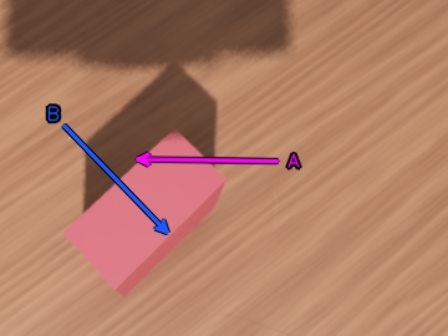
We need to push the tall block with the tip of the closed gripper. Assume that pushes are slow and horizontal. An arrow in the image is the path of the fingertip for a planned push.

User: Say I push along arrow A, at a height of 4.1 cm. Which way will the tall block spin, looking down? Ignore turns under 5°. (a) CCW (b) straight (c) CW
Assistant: a
